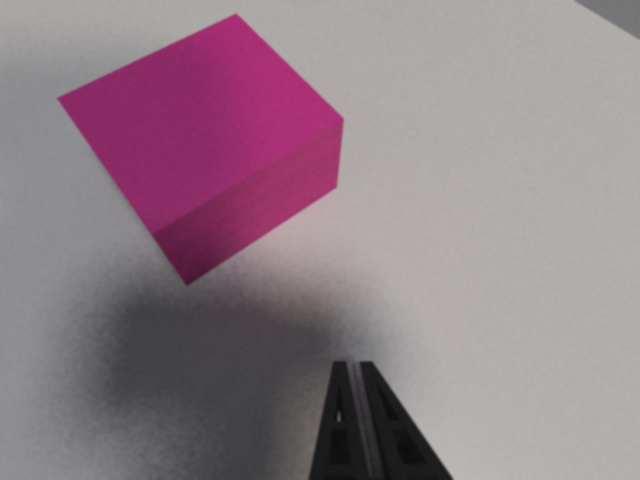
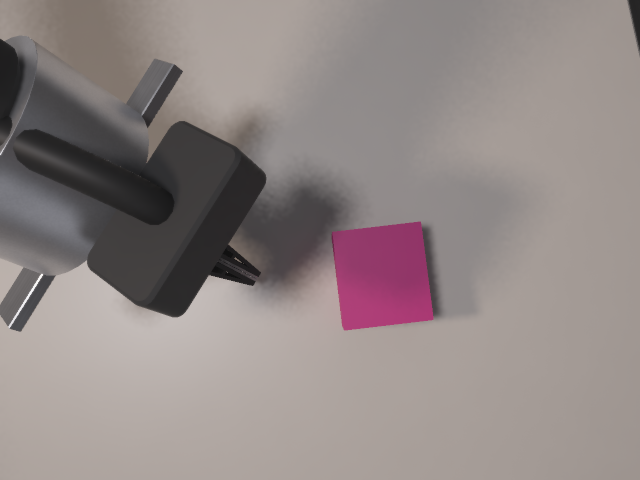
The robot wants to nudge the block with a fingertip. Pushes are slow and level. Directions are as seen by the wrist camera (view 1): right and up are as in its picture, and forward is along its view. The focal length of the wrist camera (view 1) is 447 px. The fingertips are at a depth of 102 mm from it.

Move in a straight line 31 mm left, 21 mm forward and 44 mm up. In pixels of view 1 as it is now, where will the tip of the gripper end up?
(235, 189)

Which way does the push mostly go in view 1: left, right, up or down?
up

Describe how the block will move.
It slides along with almost no turn.

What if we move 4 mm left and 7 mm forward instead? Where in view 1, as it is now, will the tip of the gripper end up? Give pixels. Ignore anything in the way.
(335, 361)

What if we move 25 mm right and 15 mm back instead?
(484, 393)

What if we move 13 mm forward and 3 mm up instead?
(348, 343)

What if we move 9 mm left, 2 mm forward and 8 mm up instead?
(314, 332)

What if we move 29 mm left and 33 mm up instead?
(225, 225)

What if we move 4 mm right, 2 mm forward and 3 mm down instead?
(370, 378)
